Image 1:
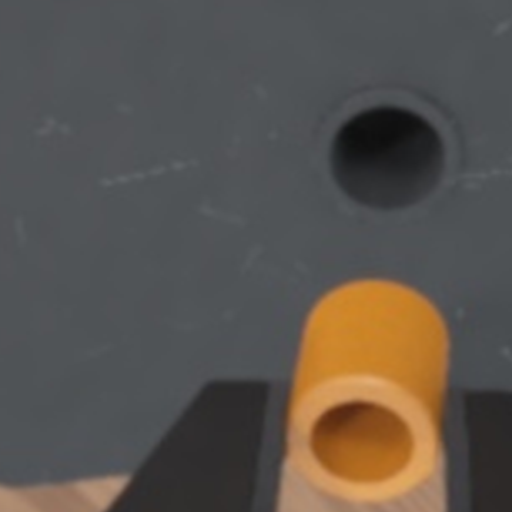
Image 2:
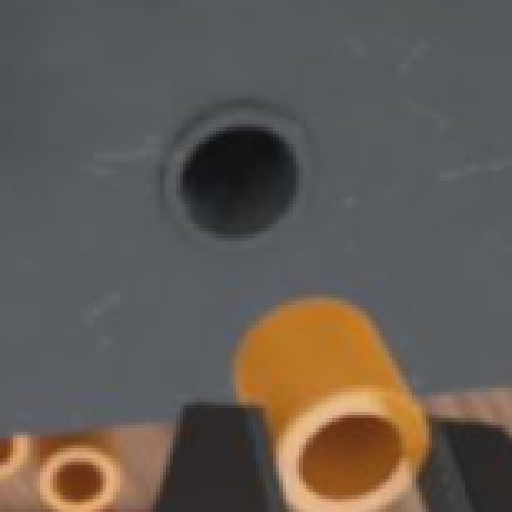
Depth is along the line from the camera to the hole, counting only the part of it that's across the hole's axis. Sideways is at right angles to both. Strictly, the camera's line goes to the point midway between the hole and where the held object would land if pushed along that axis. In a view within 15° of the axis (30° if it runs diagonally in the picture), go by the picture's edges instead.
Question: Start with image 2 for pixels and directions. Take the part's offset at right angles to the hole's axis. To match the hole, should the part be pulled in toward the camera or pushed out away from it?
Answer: Pulled in
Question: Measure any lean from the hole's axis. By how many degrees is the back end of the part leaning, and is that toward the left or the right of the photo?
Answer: 3.4°, toward the right.
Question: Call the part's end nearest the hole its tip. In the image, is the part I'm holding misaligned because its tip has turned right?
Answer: No
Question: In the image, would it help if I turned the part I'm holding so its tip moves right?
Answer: Yes
